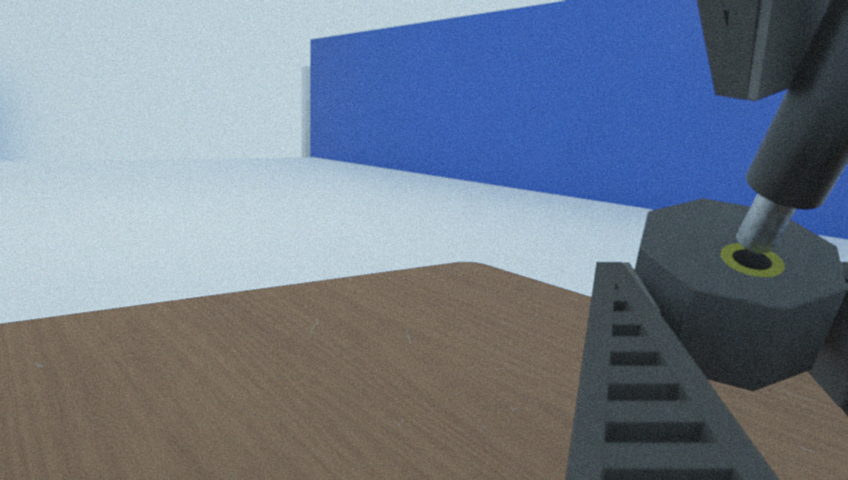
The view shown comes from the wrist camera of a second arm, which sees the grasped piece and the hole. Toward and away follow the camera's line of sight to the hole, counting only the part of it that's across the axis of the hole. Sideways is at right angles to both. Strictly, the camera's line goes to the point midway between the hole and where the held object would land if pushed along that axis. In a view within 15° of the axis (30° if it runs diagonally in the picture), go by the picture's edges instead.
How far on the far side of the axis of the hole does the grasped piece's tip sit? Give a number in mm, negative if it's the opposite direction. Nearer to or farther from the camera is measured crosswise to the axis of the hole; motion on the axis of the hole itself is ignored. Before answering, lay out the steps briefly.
Tip at (752, 245), hole at (752, 259)
Gap along the axis ≈ 1.8 mm
Pushed straight in, it lands at (749, 255)
Its miss has a component of 3.6 px farther from the camera
Scale that way ≈ 3.31 px/mm
Offset = 3.6 / 3.31 = 1.1 mm
Answer: 1.1
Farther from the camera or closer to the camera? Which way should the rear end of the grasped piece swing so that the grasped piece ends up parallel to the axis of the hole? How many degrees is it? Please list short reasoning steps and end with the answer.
Tip at (752, 245)
20 mm back along its center line: (814, 131)
If it were straight, that would be at (793, 122)
The difference has a component of 3.4 px closer to the camera
At about 2.63 px/mm, that's 3.4 / 2.63 = 1.3 mm
Its rear end leans asin(1.3 / 20) = 4° that way, so its tip points farther from the camera
Answer: 4° farther
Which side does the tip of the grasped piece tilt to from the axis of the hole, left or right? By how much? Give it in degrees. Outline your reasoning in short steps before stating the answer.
Tip at (752, 245)
20 mm back along its center line: (814, 131)
If it were straight, that would be at (793, 122)
The difference has a component of 22.8 px right
At about 8.39 px/mm, that's 22.8 / 8.39 = 2.7 mm
Its rear end leans asin(2.7 / 20) = 8° that way, so its tip points left
Answer: 8° left
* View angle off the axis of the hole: 59°
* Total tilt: 9°
